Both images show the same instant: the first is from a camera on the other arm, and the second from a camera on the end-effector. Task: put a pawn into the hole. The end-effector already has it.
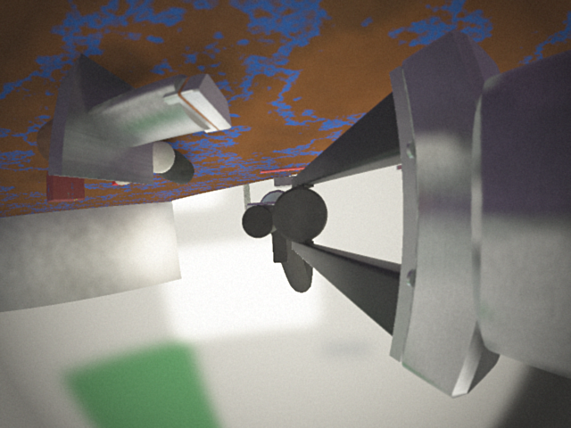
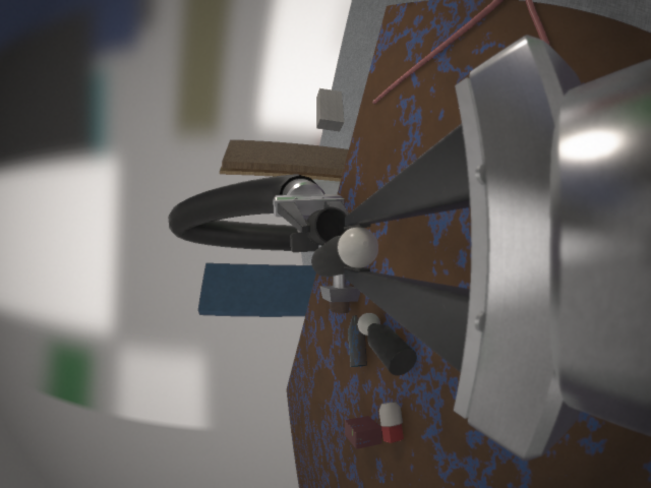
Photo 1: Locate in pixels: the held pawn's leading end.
[257, 222]

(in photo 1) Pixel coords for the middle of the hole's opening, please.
[297, 211]

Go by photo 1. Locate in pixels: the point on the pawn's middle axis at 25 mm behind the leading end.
[264, 219]

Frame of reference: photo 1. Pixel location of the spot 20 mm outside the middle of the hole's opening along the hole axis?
[295, 210]

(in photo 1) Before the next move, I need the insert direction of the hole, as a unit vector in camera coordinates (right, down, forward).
[0.02, 0.08, -1.00]

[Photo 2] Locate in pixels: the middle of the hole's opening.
[332, 225]

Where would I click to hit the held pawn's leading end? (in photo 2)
[326, 261]

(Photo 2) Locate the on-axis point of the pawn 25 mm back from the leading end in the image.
[335, 257]

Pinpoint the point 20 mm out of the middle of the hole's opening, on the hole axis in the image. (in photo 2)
[340, 223]

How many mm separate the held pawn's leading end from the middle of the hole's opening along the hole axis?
Hard to tell at this size: roughly 0 to 19 mm. A closer look would help.

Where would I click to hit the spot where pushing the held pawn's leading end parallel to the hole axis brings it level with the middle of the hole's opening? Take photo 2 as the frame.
[325, 261]

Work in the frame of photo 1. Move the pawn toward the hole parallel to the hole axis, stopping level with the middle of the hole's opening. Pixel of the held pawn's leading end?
[256, 222]

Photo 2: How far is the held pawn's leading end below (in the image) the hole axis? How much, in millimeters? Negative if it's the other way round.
30

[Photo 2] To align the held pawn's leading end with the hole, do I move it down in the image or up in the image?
Up

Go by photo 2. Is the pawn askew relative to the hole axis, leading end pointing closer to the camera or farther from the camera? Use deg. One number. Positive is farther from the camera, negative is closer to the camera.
1

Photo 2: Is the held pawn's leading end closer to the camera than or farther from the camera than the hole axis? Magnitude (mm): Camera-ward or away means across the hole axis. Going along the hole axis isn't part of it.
8 mm closer

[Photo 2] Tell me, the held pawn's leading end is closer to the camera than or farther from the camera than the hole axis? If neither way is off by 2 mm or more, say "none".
Closer

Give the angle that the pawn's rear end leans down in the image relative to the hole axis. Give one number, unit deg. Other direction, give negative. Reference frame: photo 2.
-9

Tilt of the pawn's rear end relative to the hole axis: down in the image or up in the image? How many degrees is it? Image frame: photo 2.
9° up

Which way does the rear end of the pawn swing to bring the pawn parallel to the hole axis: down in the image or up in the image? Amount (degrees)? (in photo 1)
1° up

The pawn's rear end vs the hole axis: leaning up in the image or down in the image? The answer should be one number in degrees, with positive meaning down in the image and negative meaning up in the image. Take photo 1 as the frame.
1
